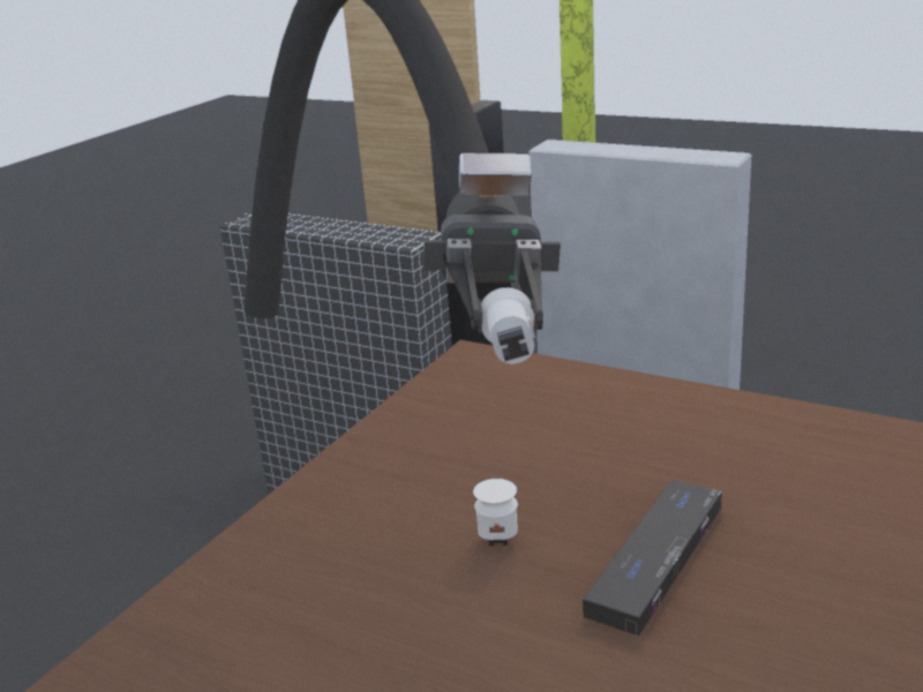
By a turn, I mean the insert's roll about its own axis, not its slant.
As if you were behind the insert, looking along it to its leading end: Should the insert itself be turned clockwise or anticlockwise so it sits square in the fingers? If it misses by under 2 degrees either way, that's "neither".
Anticlockwise
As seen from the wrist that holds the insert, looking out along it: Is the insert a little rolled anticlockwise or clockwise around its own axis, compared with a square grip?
Clockwise
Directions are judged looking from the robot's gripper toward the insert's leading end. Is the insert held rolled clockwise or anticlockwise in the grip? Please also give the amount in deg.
18 degrees clockwise
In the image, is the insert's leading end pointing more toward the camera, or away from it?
Toward
